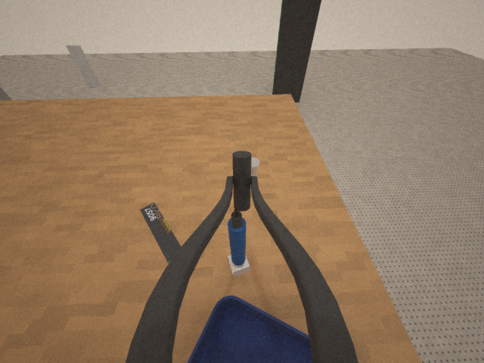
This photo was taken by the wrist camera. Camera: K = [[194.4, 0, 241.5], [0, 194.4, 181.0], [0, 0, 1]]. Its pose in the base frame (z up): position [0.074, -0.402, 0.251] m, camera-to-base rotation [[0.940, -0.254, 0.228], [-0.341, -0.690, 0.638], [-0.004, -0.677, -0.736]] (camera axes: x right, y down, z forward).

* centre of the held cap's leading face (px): [242, 206]
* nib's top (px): [236, 209]
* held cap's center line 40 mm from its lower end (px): [242, 158]
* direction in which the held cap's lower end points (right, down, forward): [0.00, 0.87, 0.50]
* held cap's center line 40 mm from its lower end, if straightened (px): [241, 168]
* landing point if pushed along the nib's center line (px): [242, 208]
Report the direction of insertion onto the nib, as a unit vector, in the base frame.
[0.00, 0.00, -1.00]
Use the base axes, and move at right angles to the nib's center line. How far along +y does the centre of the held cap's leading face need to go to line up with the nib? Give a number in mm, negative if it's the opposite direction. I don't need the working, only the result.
1.1
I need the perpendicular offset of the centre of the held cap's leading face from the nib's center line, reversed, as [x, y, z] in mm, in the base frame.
[-4.4, 1.1, 0.0]
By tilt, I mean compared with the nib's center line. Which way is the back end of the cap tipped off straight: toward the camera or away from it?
The back end is tipped away from the camera.
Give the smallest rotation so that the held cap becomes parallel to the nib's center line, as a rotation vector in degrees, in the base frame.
[16, -6, 0]
